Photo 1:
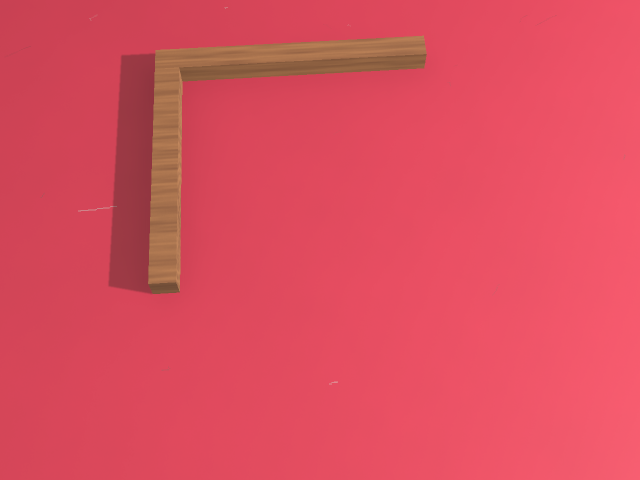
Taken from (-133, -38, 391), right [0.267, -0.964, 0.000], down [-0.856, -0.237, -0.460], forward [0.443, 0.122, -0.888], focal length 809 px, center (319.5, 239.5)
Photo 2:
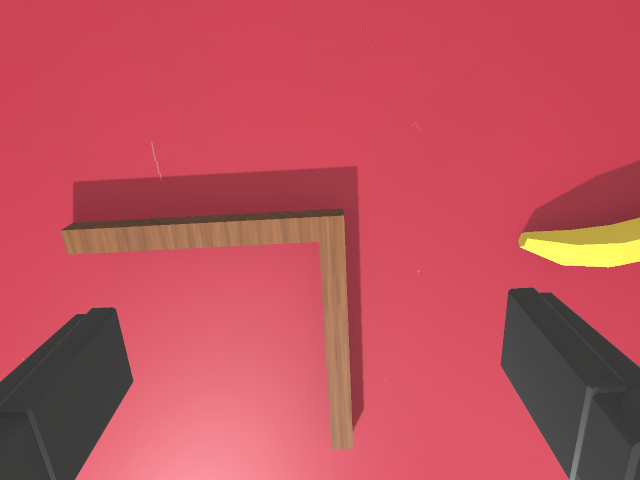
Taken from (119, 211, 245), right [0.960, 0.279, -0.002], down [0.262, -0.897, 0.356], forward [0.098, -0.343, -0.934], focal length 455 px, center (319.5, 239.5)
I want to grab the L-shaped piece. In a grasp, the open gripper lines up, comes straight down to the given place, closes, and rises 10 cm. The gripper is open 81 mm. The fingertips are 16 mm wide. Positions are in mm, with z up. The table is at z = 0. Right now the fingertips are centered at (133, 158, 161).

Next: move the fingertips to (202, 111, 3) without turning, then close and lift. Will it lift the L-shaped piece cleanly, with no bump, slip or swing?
No.
